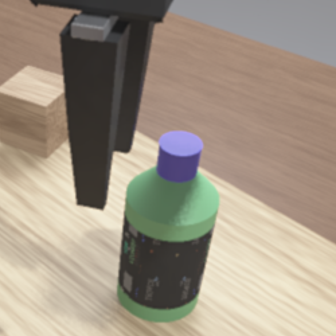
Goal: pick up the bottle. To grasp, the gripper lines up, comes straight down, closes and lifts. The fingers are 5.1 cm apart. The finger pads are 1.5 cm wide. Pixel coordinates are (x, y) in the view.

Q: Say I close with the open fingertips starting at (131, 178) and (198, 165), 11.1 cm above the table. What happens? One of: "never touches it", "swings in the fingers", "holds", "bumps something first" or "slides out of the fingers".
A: holds
